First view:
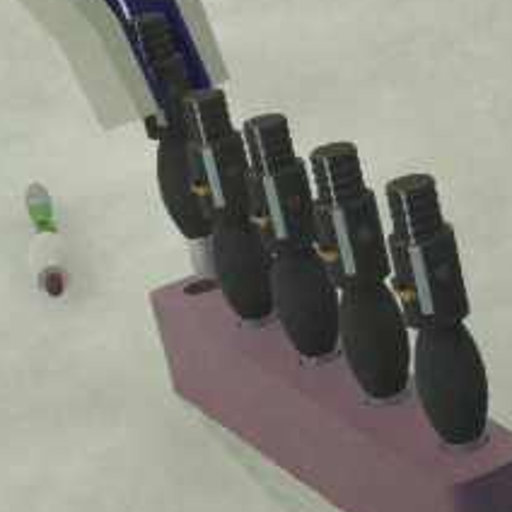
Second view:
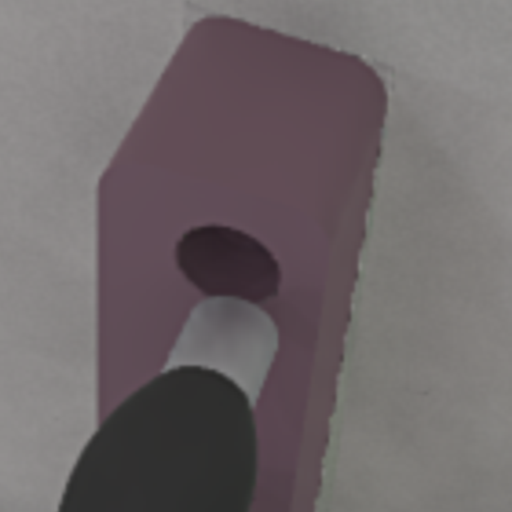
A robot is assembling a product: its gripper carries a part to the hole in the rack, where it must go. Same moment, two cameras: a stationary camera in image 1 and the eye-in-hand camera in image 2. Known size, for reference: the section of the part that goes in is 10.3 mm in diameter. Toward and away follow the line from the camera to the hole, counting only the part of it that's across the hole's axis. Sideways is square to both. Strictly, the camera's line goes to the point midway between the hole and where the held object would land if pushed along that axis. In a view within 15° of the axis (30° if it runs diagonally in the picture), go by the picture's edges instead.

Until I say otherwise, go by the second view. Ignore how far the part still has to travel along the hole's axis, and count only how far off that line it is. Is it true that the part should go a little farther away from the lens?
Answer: No

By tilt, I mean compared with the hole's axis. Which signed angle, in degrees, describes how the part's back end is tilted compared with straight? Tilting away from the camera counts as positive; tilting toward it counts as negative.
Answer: -2.2°

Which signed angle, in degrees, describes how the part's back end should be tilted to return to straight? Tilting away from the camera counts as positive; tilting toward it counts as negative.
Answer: +2.2°

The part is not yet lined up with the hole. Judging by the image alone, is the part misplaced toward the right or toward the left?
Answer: Toward the right

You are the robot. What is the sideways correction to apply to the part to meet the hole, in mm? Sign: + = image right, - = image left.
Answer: -3 mm
